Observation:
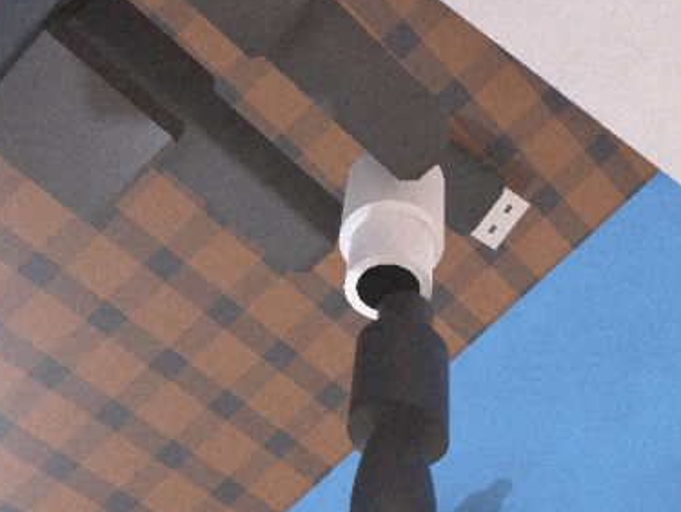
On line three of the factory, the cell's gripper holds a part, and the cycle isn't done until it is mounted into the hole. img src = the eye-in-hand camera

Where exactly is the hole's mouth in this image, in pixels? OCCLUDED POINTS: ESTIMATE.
(388, 288)
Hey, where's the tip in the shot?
(405, 310)
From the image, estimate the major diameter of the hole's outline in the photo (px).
64
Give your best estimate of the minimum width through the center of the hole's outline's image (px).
49
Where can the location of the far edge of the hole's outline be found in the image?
(386, 312)
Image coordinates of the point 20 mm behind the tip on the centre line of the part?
(398, 431)
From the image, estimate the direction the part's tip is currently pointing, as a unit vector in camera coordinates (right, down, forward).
[-0.02, -0.60, 0.80]
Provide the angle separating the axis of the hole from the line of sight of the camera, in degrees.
41
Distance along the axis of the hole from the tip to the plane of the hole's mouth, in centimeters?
0.04 cm
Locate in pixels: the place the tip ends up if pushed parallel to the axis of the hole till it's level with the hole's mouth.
(405, 308)
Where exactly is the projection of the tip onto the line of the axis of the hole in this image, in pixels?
(388, 291)
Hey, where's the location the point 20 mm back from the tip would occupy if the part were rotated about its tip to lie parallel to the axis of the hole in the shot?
(398, 431)
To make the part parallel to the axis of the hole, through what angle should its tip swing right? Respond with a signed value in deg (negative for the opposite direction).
0
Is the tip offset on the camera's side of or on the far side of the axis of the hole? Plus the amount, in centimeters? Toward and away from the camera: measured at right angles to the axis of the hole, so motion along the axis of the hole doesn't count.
0.31 cm to the far side
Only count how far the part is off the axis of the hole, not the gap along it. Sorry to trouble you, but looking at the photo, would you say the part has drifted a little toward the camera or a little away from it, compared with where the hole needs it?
away
